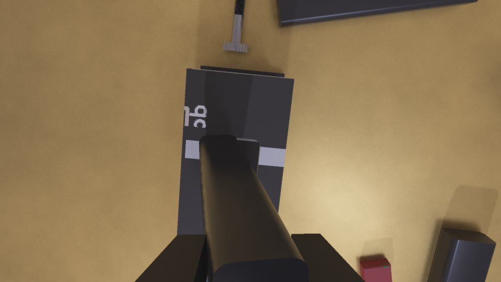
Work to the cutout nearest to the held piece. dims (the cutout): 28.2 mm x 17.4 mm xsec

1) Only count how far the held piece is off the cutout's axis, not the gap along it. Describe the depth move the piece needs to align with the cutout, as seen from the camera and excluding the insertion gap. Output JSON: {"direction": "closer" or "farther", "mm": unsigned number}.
{"direction": "farther", "mm": 2.3}

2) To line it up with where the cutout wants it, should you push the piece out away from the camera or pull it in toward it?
Push out

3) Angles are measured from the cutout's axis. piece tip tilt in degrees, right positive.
-9

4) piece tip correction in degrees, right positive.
9

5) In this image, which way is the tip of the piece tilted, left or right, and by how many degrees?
Left, 9 degrees

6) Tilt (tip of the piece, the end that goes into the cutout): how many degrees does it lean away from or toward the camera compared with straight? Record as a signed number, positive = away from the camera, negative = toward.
2°

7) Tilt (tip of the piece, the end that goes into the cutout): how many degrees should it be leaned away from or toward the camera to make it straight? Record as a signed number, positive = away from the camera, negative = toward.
-2°

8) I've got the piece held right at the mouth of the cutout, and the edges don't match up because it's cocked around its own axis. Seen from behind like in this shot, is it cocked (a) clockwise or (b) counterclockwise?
b

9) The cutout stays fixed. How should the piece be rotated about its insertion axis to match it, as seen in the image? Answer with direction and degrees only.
clockwise 6 degrees

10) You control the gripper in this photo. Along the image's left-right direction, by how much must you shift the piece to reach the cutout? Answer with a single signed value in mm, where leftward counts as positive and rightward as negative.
-9.2 mm

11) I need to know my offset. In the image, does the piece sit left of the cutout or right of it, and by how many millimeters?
Left of it, 9.2 mm
